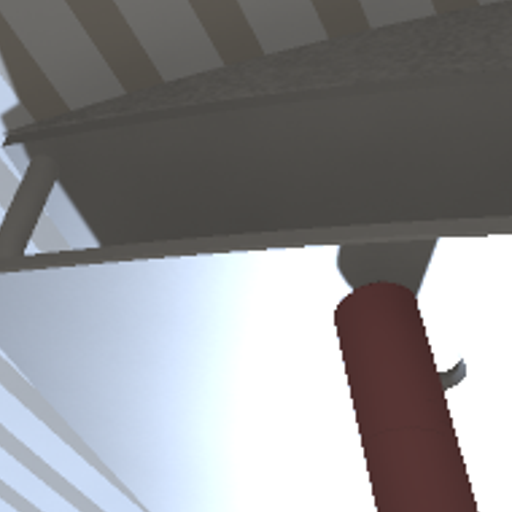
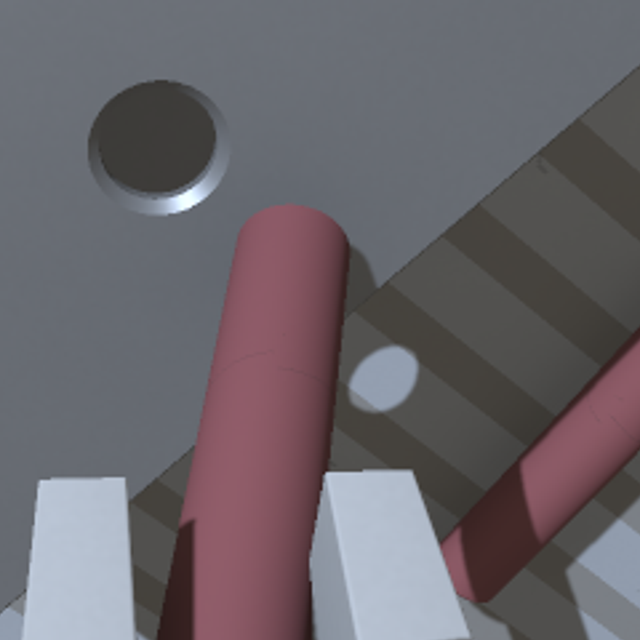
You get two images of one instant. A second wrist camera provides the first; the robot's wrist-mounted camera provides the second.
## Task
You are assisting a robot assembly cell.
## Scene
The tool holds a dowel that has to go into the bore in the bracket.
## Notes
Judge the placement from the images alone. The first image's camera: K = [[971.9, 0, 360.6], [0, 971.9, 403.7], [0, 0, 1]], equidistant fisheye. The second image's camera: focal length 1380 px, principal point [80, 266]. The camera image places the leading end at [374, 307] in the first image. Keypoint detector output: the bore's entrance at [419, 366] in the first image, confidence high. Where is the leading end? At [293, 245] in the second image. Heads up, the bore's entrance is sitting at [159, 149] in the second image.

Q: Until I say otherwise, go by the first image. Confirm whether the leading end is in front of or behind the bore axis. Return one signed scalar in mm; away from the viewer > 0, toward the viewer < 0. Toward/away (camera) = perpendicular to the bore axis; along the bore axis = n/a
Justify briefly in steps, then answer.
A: The first image: leading end at [374, 307], bore at [419, 366]
The second image: leading end at [293, 245], bore at [159, 149]
Let g be the gap along the axis, d the offset away from the first image's camera, and s the offset to the right in the first image
s ≈ -6.7 mm
In the first image it looks -6.4 mm out along the axis: 0.83 g + 0.55 d + 0.02 s = -6.4
In the second image it looks 11.1 mm out along the axis: 0.36 g - 0.89 d + 0.27 s = 11.1
Solving: g = 1.6 mm, d = -13.8 mm
Answer: -13.8
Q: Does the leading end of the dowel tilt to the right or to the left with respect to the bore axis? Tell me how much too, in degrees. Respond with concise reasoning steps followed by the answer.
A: Leading end at [374, 307]
20 mm back along its center line: [409, 442]
If it were straight, that would be at [351, 451]
The difference has a component of 56.6 px to the right
At about 9.08 px/mm, that's 56.6 / 9.08 = 6.2 mm
Its tail end leans asin(6.2 / 20) = 18° that way, so its leading end points to the left
Answer: 18° left
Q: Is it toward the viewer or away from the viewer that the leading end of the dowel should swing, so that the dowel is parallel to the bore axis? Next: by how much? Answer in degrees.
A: 6° toward
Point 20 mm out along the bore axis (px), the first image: [401, 500]
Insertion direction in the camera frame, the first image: [0.14, -0.85, 0.51]
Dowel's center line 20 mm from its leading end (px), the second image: [270, 395]
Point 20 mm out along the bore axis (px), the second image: [177, 241]
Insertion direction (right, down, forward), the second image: [-0.02, -0.44, 0.90]
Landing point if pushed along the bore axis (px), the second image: [290, 237]
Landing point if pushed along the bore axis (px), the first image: [376, 297]
